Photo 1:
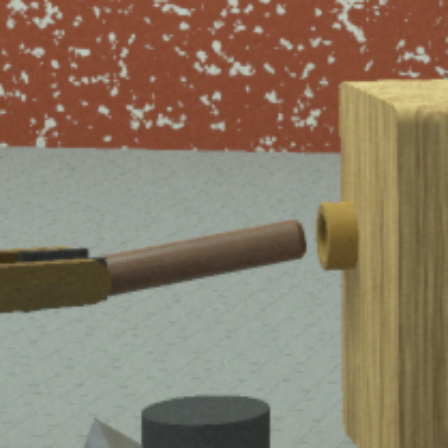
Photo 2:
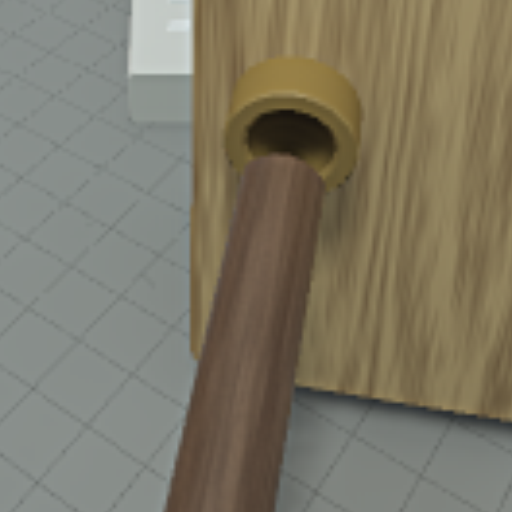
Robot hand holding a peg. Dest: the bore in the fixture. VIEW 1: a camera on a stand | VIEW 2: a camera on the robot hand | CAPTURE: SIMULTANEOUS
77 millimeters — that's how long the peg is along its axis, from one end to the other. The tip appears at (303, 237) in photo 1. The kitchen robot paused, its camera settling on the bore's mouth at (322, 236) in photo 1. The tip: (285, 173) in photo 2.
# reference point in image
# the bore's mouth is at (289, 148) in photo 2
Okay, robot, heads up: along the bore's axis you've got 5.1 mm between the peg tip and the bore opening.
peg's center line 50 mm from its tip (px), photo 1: (118, 273)
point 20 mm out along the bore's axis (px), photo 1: (249, 240)
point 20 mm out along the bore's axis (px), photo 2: (273, 256)
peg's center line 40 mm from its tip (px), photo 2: (227, 468)
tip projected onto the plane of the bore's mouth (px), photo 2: (289, 148)
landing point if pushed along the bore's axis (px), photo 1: (322, 236)
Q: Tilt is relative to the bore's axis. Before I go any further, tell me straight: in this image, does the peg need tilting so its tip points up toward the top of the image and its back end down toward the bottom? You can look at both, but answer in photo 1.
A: No
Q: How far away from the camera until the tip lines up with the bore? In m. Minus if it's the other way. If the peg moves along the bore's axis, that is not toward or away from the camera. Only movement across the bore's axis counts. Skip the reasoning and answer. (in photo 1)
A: -0.0001
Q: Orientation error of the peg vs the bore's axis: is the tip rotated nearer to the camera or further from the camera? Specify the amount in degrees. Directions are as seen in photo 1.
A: nearer, 4°
